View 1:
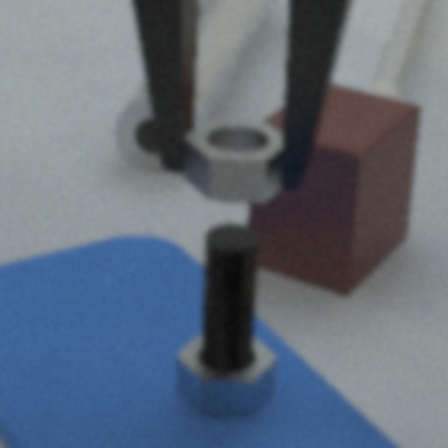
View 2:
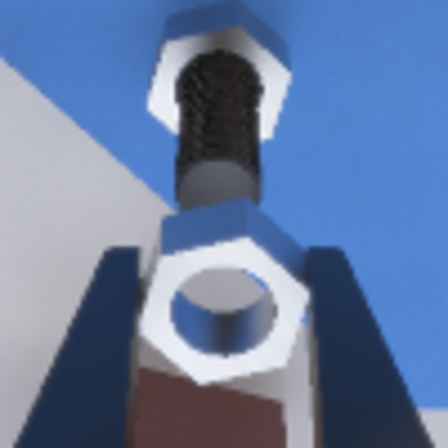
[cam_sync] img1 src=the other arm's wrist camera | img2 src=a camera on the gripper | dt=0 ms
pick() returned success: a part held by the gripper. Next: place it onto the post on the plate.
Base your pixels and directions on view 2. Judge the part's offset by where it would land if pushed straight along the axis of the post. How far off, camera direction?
3 mm too far from the camera.

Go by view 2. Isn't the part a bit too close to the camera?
No

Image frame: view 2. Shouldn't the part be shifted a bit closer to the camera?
Yes
